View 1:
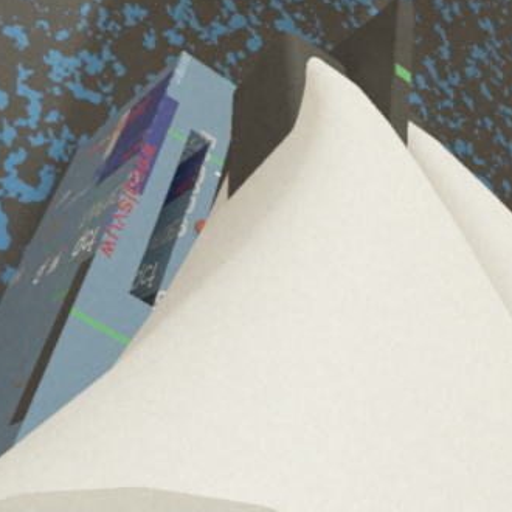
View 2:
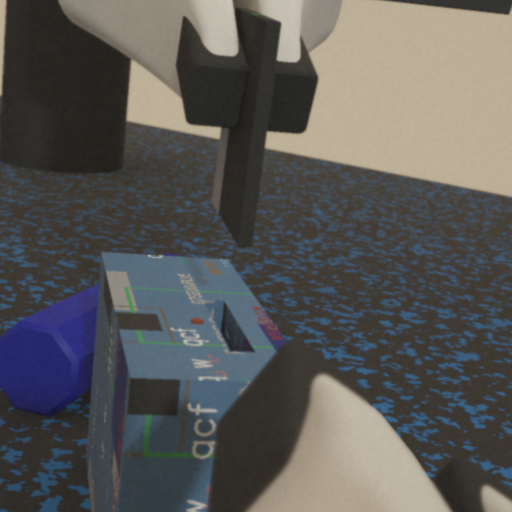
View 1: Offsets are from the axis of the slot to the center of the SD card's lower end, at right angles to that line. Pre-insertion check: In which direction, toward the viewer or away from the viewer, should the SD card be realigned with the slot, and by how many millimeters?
Away from the viewer, 5 mm

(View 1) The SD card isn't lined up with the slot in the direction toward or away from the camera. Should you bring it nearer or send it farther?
Farther

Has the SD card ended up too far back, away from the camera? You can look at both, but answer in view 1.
No

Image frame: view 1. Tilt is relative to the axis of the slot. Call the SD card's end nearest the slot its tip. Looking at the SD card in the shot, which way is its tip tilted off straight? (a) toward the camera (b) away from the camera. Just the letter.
a

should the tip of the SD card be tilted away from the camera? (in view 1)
yes

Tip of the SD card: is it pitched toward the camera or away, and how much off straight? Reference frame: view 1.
Toward, 3.3°

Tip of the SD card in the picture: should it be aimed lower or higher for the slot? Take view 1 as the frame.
higher

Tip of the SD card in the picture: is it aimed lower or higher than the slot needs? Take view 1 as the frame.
lower

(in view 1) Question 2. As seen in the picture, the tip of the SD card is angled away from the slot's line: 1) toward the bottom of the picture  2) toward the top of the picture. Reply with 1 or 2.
1

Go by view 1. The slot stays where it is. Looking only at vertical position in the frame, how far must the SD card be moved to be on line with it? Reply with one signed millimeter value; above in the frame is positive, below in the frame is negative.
+3 mm

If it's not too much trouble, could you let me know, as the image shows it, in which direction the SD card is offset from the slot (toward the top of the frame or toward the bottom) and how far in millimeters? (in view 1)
Toward the bottom of the frame, 3 mm

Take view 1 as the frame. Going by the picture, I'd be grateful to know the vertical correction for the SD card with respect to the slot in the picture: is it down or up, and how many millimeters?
Up, 3 mm
